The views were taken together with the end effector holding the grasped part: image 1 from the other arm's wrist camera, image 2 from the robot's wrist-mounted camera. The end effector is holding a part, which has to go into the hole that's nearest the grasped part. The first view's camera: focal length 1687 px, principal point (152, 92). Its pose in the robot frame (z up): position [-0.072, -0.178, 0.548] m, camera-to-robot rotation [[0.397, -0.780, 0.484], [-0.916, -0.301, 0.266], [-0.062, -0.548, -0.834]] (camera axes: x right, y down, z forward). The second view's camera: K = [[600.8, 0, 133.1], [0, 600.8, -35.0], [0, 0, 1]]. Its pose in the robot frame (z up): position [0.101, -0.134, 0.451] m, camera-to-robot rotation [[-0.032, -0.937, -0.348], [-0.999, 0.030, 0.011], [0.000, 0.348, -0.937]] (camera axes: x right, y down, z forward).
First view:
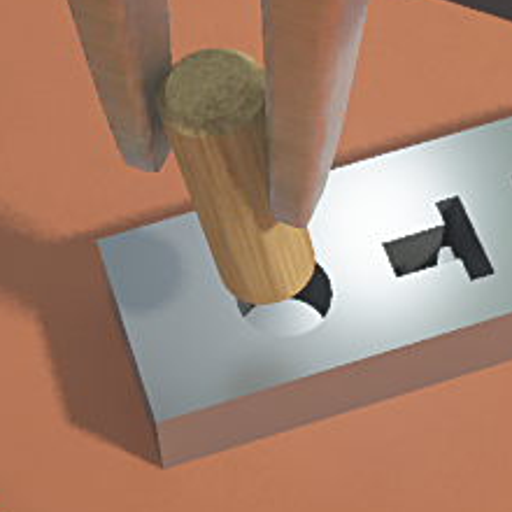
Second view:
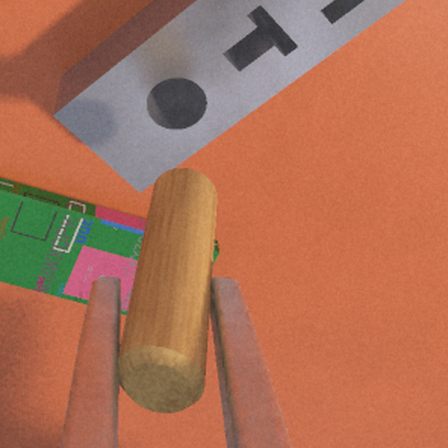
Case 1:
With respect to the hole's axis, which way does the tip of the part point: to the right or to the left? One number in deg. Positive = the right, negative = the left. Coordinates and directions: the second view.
10
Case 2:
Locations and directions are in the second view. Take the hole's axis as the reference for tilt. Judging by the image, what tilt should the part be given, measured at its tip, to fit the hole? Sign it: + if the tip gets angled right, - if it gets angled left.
-10°
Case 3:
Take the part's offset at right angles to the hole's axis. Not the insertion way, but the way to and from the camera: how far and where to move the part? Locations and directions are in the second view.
6.5 mm closer to the camera
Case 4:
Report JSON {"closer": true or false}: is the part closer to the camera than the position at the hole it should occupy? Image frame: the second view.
{"closer": false}
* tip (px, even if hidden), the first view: (268, 267)
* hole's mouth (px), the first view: (283, 292)
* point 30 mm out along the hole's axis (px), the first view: (284, 183)
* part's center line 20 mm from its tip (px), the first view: (239, 180)
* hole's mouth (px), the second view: (176, 104)
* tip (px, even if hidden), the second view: (185, 189)
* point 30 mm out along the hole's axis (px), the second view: (188, 201)
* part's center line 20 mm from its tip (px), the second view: (174, 273)
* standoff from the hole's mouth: 1.94 cm
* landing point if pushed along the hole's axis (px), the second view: (178, 128)
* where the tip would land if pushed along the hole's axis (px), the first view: (269, 333)
